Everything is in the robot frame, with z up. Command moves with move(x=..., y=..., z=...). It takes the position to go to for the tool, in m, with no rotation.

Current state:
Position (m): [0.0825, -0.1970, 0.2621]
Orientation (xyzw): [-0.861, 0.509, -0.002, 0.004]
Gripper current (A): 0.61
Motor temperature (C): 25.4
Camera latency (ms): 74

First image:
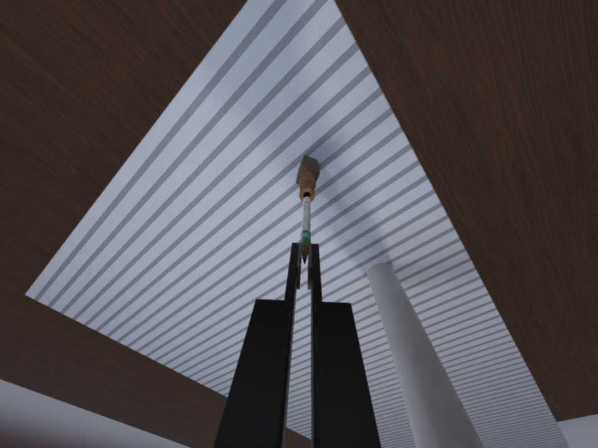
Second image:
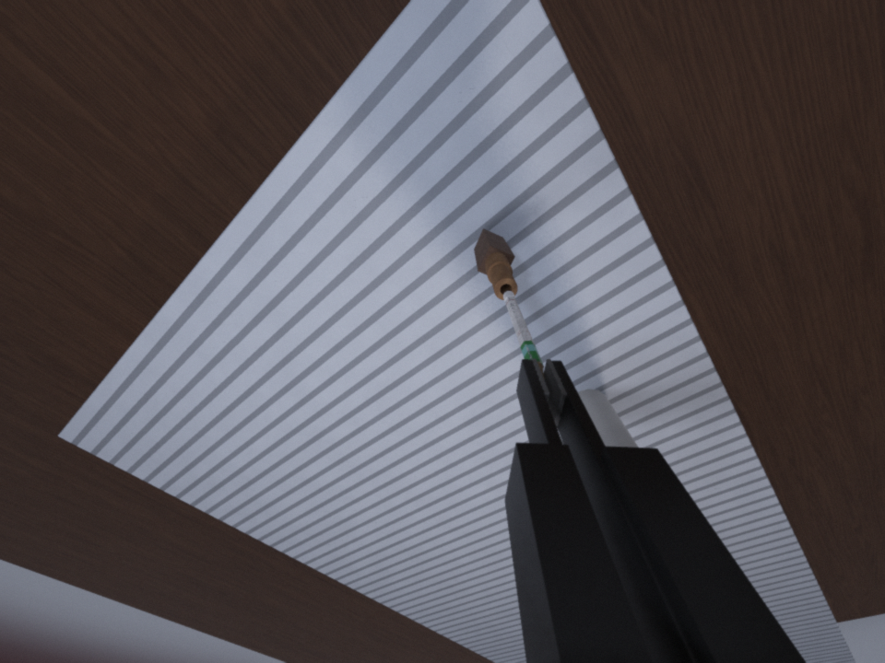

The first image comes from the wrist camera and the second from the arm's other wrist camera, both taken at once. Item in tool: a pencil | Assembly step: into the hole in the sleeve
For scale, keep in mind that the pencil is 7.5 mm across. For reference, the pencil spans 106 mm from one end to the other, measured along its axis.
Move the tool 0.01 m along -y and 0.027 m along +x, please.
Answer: move(x=0.1095, y=-0.2070, z=0.2621)
